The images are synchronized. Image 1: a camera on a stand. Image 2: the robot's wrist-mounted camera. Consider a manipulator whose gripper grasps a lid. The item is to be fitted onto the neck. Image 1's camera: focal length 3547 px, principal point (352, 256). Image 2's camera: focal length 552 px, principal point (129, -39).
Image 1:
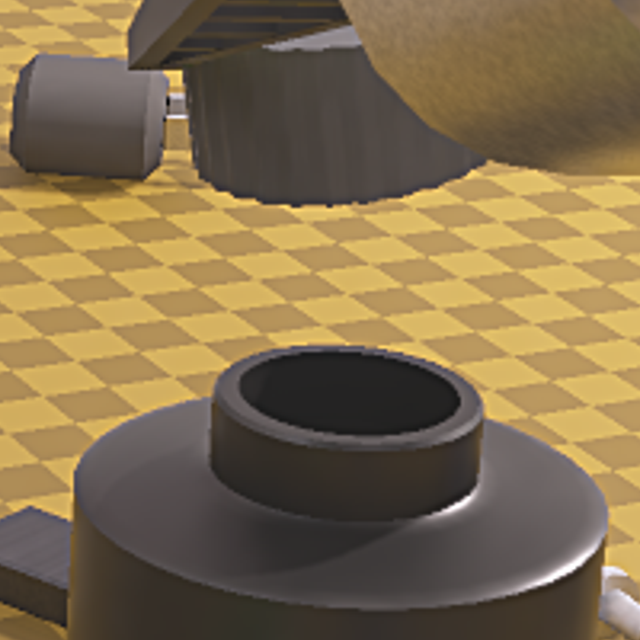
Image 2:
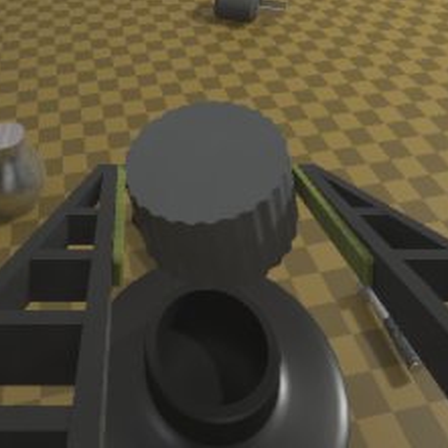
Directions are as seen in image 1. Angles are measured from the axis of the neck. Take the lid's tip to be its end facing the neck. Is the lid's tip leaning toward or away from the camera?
It's leaning away from the camera.
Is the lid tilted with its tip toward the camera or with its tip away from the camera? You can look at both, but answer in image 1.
It's tilted 3.3° with its tip away from the camera.
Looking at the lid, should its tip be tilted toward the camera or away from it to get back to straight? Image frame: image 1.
toward
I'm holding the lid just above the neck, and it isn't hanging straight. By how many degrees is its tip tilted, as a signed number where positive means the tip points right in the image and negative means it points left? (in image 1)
9.6°
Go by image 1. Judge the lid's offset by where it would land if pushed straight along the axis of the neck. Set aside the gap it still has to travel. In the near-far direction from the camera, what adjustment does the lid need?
Move it nearer the camera.
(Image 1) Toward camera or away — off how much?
13 mm away from the camera.
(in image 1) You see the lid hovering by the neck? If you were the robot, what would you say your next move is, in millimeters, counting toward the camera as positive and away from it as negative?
+13 mm
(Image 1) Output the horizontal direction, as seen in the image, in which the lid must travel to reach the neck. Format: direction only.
right
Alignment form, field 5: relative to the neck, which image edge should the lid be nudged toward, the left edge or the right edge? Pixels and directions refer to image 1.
Right edge
